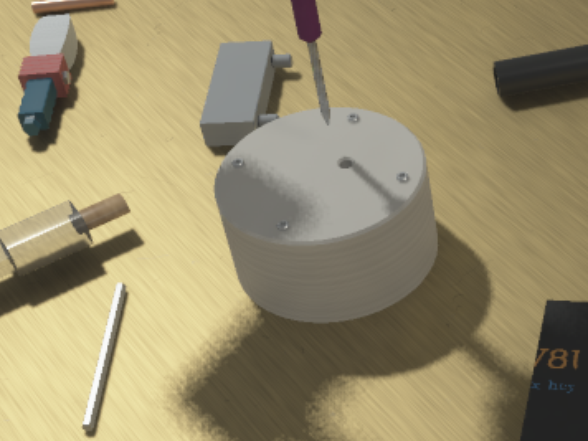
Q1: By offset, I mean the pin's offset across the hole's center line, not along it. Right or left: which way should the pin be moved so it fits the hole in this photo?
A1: right

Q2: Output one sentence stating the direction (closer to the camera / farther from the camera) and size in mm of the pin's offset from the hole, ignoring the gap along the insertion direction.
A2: The pin is 12 mm farther from the camera.

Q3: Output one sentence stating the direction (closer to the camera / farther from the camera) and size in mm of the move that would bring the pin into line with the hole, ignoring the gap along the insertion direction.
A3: Move it 12 mm closer to the camera.

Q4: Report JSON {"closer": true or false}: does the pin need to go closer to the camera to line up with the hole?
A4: {"closer": true}
